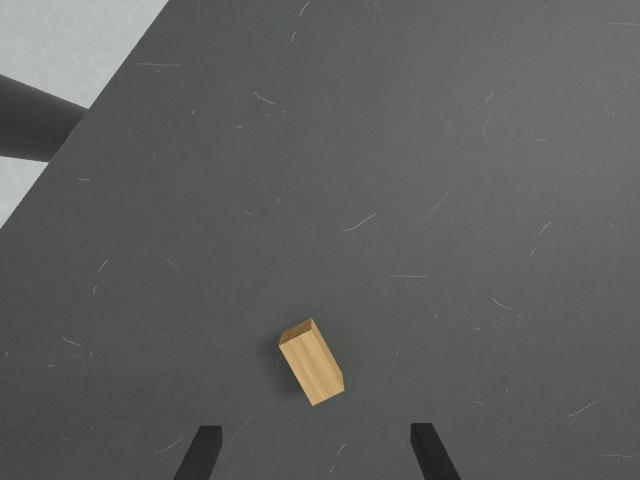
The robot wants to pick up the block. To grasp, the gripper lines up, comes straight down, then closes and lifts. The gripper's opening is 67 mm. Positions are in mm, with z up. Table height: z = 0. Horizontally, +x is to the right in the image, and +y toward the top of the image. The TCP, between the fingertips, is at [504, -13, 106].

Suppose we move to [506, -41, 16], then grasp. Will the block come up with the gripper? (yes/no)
yes
